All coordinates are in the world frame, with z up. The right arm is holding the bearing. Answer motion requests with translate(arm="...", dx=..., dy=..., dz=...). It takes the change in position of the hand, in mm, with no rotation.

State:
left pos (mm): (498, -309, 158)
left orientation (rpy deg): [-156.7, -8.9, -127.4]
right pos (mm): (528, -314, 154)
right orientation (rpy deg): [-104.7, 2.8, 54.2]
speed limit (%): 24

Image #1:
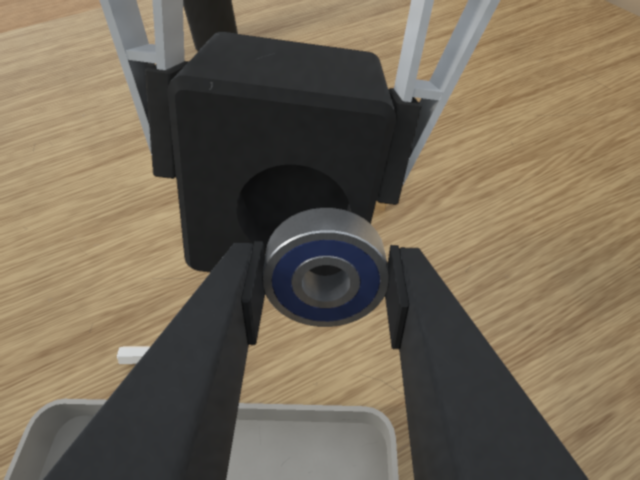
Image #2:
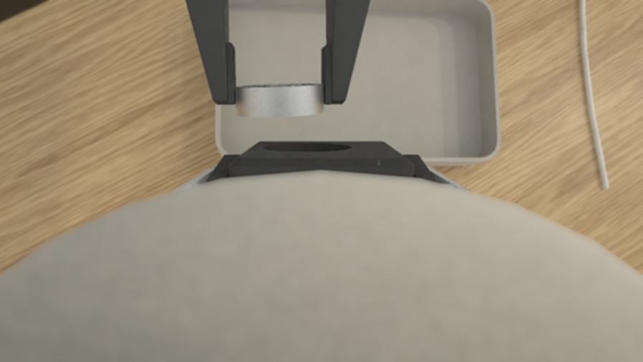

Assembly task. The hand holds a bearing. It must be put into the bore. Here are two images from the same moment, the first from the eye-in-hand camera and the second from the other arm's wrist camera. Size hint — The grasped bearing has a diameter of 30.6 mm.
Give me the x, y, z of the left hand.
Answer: (498, -309, 158)
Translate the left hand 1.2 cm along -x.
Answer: translate(arm="left", dx=-12, dy=0, dz=0)
